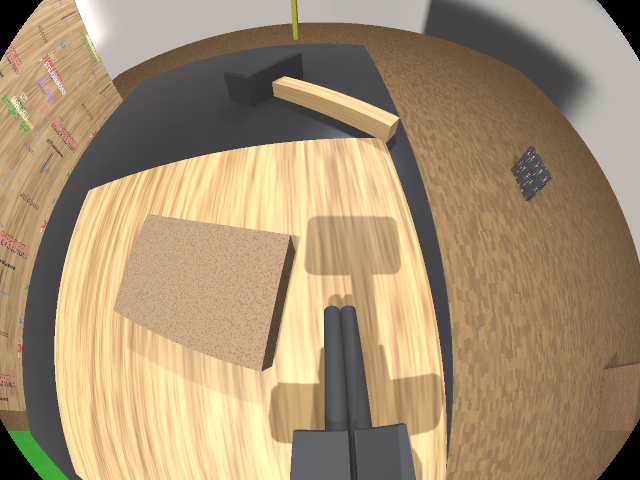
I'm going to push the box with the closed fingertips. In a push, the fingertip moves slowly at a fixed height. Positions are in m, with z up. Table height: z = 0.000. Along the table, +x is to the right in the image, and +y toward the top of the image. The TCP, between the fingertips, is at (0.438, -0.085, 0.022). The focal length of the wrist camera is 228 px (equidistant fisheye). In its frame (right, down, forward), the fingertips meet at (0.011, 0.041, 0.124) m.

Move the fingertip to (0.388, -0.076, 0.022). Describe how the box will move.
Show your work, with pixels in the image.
The push goes from (339, 312) to (254, 295).
In the image, it goes mostly left.
The center of mass is at (195, 284). Projected to the push's height, it's at (189, 281).
The push's line passes through the center of mass.
Pushing left, through the center of mass, slides it with almost no turn.
Answer: It slides along with almost no turn.
